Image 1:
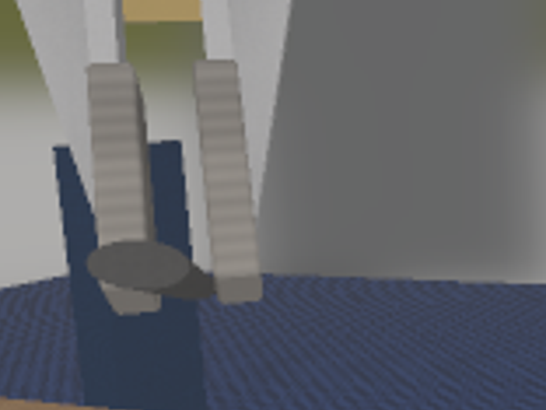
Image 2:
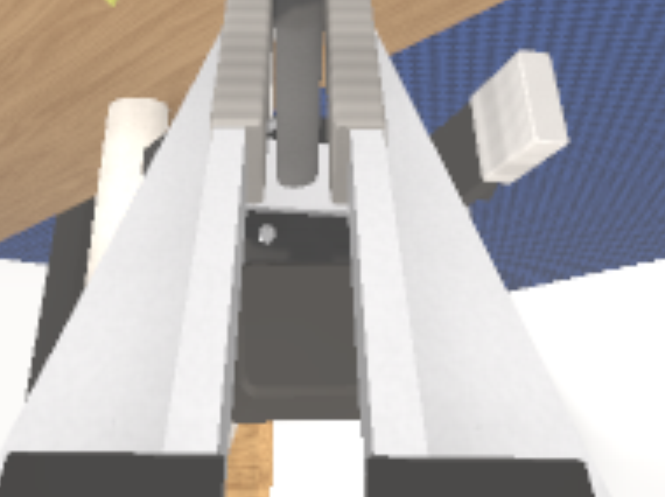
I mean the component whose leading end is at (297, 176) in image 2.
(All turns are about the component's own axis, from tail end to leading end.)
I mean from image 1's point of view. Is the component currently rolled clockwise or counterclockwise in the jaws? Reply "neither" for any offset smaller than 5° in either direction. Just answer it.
clockwise
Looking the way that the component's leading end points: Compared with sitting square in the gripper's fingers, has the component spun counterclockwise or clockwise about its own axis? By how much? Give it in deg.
8.0° counterclockwise
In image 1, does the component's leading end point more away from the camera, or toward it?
toward
